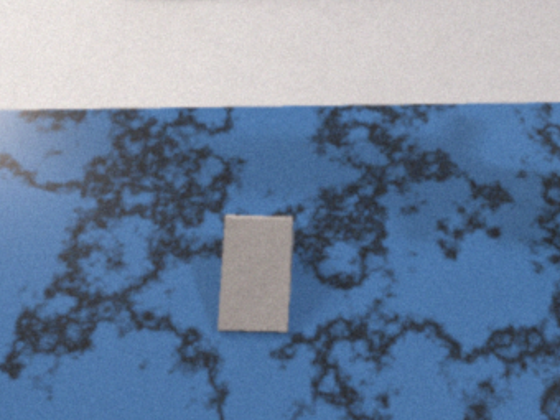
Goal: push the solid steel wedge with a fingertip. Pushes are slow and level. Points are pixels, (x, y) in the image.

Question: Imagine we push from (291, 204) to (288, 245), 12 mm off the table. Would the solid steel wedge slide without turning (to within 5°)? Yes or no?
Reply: No
